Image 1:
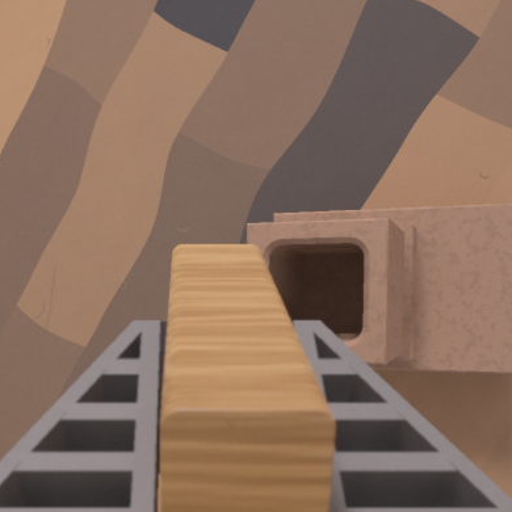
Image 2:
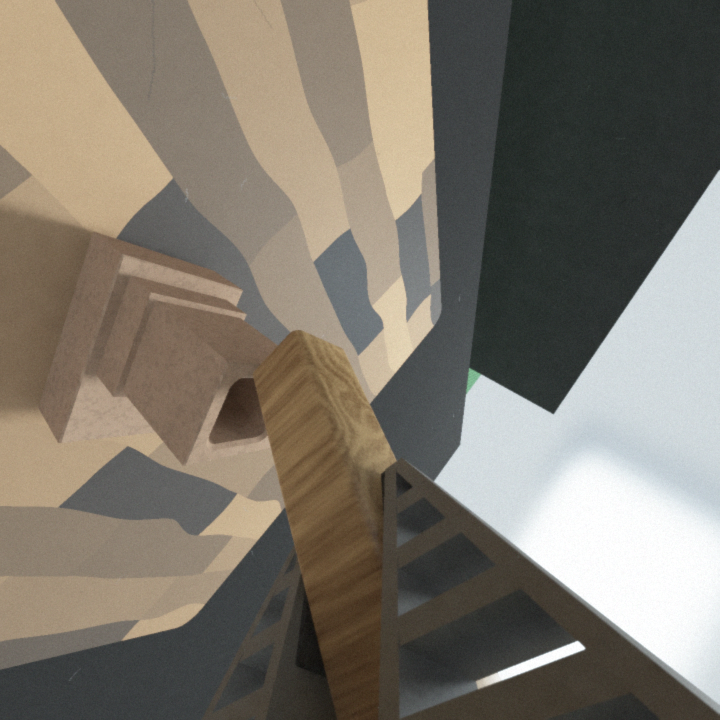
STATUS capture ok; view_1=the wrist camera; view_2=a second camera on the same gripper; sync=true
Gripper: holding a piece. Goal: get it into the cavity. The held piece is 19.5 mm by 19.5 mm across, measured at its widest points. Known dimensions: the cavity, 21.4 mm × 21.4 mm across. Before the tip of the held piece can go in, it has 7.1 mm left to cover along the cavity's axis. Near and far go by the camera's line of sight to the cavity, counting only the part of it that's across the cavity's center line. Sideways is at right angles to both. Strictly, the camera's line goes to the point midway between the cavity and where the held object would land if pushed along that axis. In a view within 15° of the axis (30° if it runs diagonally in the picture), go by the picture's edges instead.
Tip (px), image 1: (216, 287)
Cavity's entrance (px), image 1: (313, 292)
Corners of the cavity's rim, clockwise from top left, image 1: (267, 244), (364, 242), (361, 341), (266, 339)
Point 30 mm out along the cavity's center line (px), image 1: (280, 290)
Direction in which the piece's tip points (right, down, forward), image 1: [0.00, -0.36, 0.93]
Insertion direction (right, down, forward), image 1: [0.37, -0.08, 0.93]
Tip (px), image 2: (300, 362)
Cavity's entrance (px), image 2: (252, 412)
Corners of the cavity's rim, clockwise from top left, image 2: (236, 380), (292, 381), (265, 438), (207, 448)
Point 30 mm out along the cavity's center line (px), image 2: (323, 477)
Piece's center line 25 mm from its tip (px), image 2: (328, 440)
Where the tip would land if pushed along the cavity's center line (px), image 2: (283, 350)
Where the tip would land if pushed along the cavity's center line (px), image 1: (226, 287)
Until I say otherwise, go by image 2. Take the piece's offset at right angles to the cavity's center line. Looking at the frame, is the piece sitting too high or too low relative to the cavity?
Too high
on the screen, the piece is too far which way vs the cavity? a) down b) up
b
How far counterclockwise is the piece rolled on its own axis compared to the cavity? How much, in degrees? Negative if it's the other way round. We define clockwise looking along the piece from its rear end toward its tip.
-3
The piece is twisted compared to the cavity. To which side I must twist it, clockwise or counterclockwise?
Counterclockwise
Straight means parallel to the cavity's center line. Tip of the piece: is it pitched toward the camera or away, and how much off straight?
Away, 6°
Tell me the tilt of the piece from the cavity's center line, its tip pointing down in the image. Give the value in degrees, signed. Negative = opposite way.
-26
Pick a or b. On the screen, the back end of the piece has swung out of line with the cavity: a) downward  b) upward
a
